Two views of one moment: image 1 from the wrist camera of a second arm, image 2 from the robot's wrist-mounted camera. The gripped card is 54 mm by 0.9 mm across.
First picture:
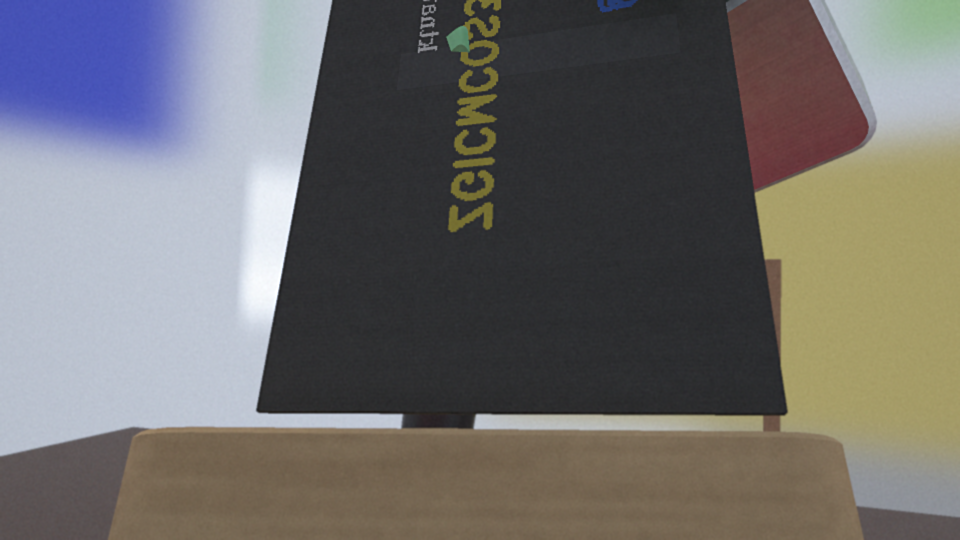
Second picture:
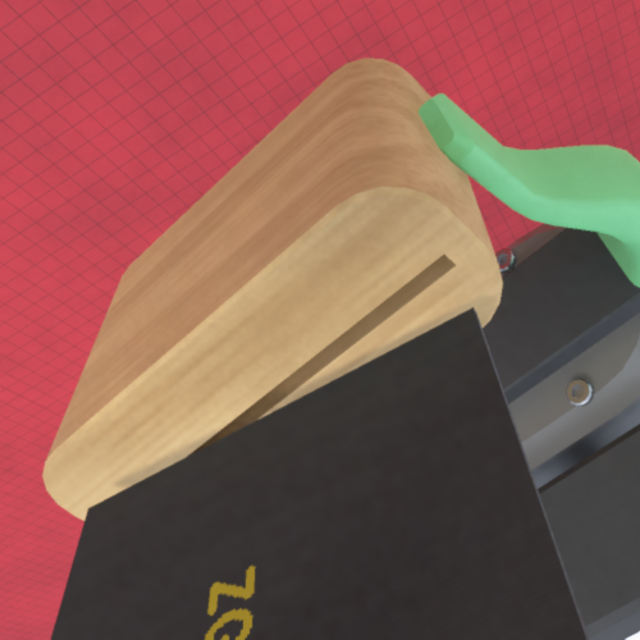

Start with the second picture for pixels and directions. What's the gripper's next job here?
Turn the gripped card 12° counterclockwise, as seen from its rear end. Then slide it straight in.
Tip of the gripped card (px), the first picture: (494, 414)
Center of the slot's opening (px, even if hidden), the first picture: (497, 445)
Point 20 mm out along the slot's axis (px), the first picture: (497, 260)
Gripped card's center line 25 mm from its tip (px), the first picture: (501, 196)
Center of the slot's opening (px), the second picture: (275, 396)
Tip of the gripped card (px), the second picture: (271, 414)
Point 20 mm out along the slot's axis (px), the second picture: (263, 531)
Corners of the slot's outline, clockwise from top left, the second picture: (126, 504), (442, 255), (454, 267), (139, 511)
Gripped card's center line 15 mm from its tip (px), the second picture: (267, 515)
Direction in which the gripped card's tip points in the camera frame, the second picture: [-0.11, -0.55, 0.83]
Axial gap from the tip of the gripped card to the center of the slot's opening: 3.0 mm
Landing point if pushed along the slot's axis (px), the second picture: (273, 397)
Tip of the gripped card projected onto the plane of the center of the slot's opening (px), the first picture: (494, 445)
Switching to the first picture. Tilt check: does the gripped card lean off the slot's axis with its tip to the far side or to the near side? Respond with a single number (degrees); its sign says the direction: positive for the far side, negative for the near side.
1
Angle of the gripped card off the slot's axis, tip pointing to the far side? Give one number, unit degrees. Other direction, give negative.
1
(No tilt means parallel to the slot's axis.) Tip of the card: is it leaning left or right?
Left.
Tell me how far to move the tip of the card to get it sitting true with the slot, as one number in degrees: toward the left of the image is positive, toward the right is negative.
-2°
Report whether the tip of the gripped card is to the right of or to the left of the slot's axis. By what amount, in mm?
Left, 0.3 mm
